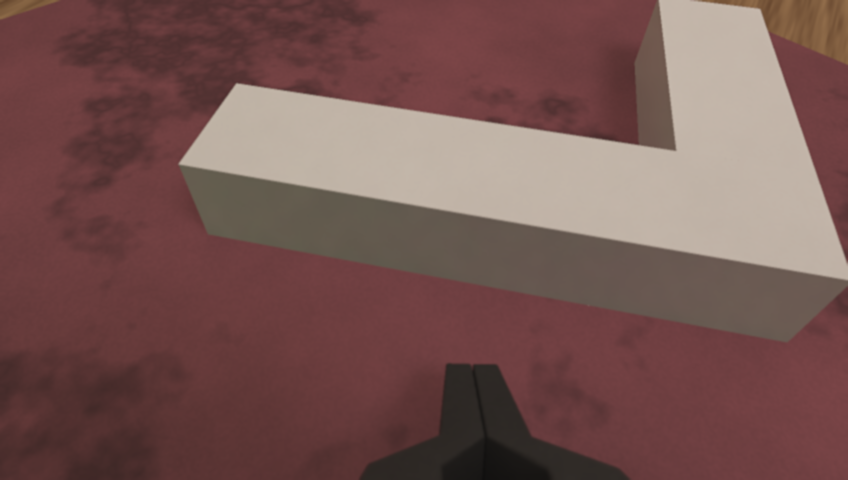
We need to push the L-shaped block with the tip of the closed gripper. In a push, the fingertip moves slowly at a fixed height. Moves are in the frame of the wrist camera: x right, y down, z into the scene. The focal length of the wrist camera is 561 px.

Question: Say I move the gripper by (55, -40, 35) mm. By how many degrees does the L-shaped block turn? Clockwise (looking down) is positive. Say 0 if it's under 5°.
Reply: -21

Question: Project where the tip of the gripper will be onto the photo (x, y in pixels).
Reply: (685, 193)

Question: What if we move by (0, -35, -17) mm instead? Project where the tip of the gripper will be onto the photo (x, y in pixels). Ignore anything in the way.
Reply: (479, 198)

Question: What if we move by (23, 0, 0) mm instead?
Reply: (597, 398)
